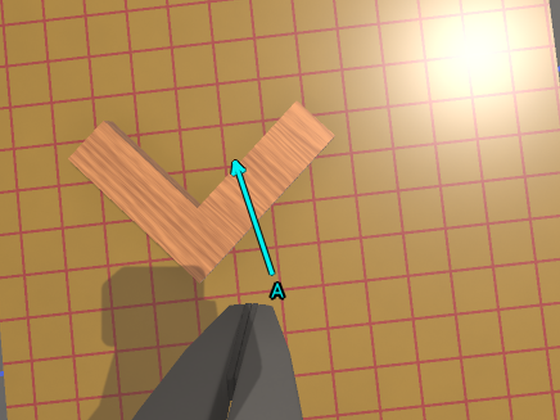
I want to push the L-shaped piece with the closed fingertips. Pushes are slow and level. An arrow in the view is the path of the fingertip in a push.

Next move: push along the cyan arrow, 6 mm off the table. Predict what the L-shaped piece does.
It slides, and turns counterclockwise by about 25° (seen from above).
